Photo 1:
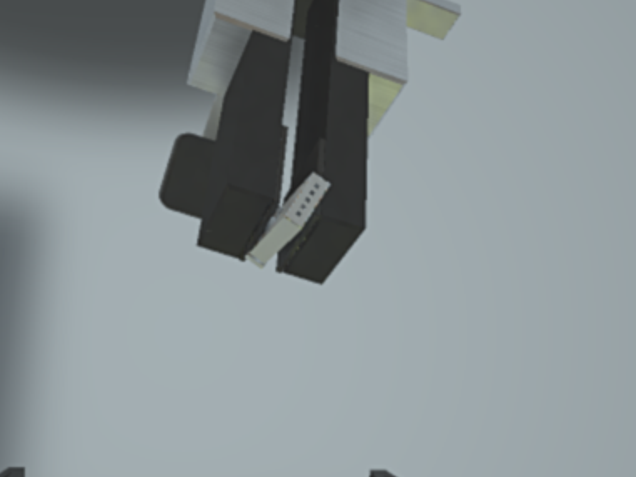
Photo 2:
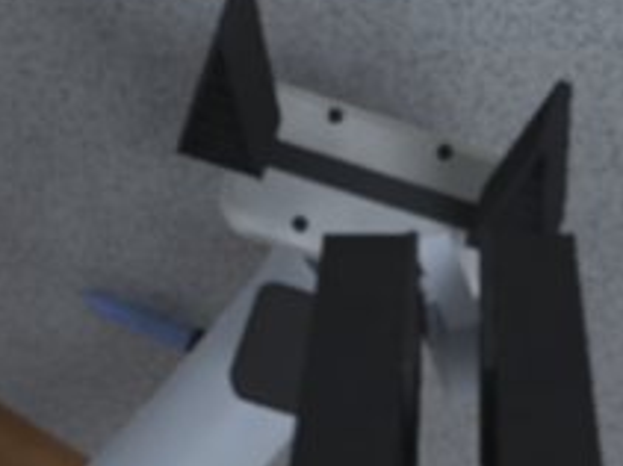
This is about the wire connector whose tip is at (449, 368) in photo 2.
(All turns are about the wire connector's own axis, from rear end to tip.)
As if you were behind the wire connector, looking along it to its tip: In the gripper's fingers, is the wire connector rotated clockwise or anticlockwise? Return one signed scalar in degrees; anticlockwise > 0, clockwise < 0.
+19
